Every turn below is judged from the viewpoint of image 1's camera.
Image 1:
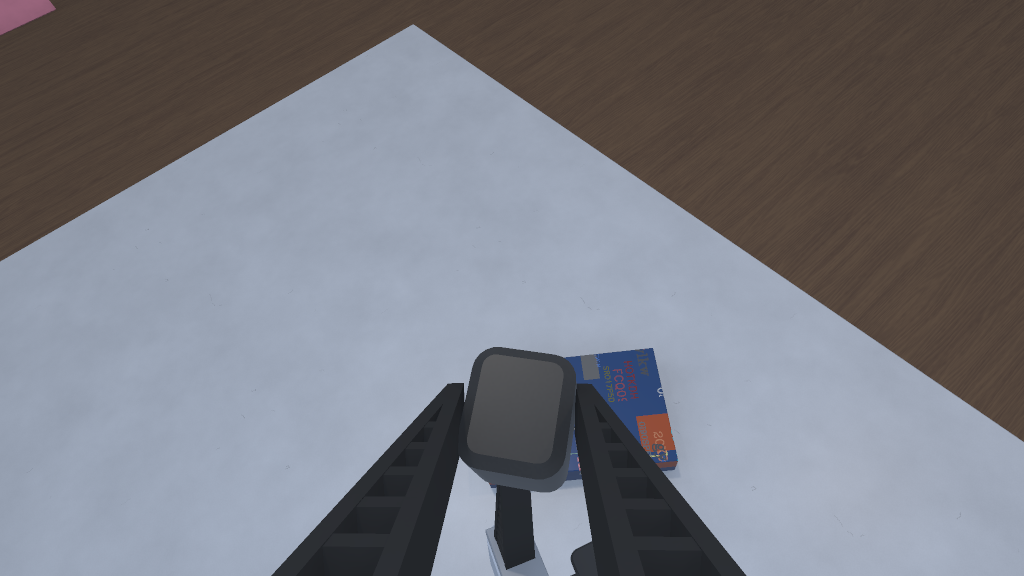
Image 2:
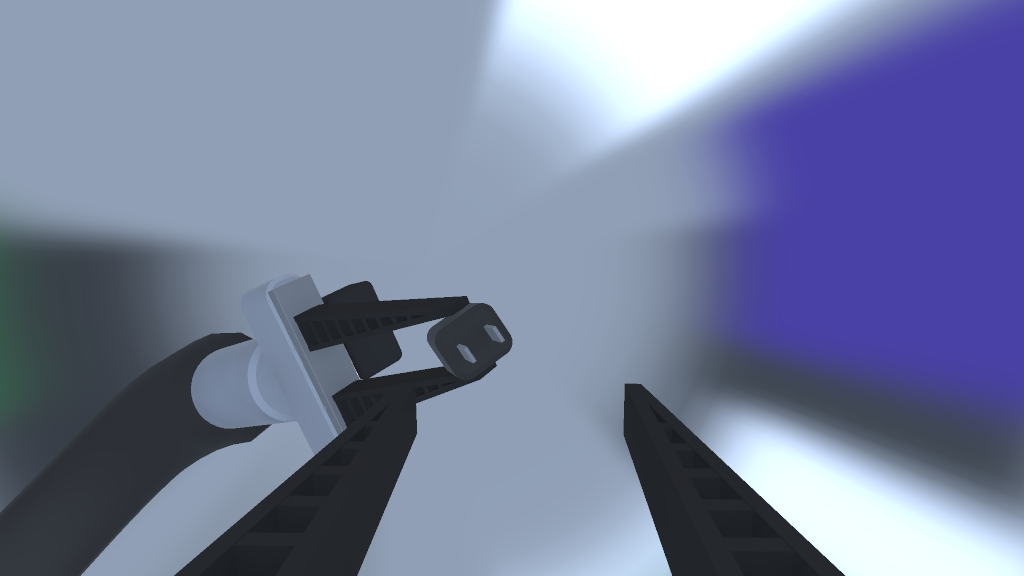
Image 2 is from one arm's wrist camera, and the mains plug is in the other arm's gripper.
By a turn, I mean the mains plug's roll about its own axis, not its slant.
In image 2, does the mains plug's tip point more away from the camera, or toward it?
toward
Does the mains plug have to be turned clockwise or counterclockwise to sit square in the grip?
counterclockwise
